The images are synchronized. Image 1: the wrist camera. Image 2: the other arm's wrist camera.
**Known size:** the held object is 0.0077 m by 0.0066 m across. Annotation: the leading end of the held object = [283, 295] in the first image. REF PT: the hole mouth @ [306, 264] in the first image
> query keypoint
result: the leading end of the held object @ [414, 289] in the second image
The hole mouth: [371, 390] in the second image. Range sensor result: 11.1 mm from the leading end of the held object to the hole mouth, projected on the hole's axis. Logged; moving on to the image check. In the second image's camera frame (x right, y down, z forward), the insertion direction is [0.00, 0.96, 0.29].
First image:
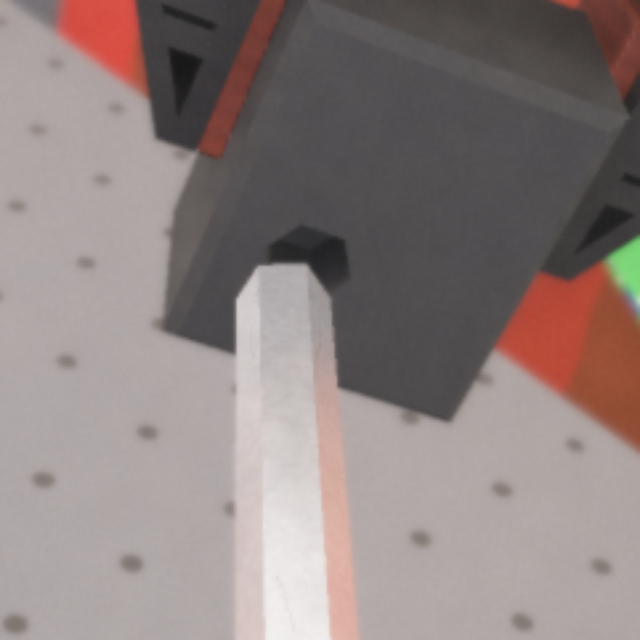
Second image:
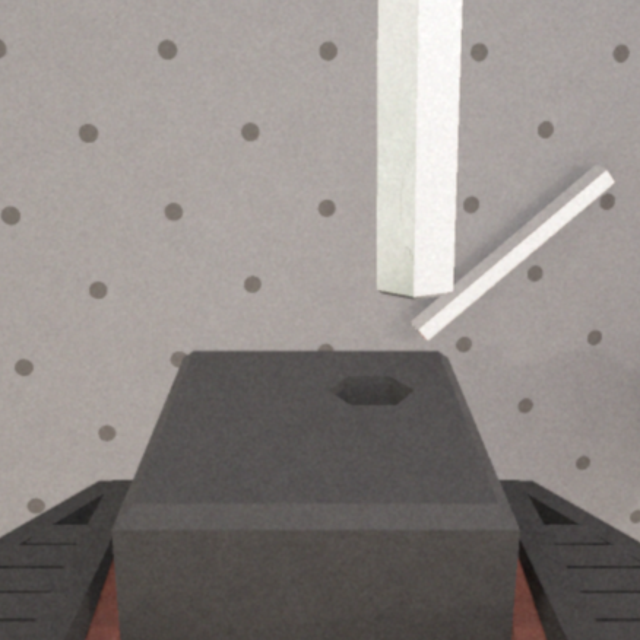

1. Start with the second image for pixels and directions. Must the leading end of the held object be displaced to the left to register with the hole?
Yes
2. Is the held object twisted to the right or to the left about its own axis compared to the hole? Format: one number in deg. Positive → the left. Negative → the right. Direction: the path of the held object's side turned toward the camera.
-23
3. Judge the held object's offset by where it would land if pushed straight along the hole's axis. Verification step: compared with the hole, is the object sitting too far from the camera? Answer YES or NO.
NO
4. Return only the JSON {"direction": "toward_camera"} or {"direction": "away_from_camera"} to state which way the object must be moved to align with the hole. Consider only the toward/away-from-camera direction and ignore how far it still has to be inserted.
{"direction": "away_from_camera"}
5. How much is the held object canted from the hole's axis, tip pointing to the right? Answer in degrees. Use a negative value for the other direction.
+1
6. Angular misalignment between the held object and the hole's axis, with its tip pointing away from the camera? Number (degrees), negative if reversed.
0
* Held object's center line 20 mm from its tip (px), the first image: [289, 452]
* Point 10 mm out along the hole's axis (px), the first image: [309, 328]
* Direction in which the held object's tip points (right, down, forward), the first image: [-0.03, -0.57, 0.82]
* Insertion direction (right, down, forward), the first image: [-0.01, -0.56, 0.83]
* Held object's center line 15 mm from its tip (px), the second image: [417, 121]
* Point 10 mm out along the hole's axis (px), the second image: [373, 291]
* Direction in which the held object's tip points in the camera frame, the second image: [0.02, 0.96, 0.29]
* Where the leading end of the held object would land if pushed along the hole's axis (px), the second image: [411, 402]
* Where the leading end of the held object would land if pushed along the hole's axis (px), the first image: [282, 225]
